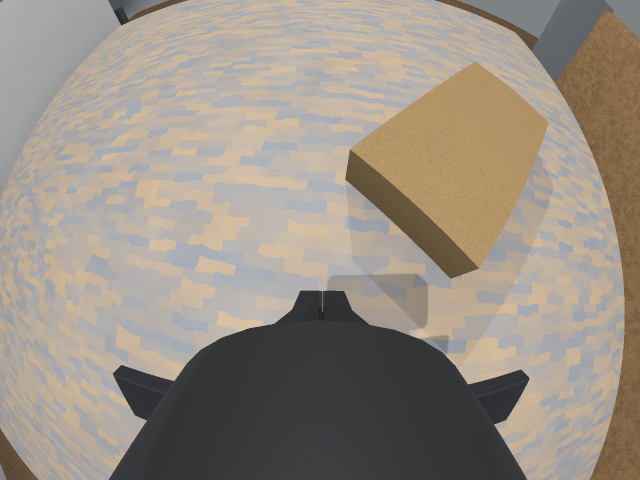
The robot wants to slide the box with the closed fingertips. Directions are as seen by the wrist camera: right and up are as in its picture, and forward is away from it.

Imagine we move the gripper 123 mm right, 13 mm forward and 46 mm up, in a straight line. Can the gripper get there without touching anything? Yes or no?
No

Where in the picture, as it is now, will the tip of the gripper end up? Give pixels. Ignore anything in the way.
[495, 223]
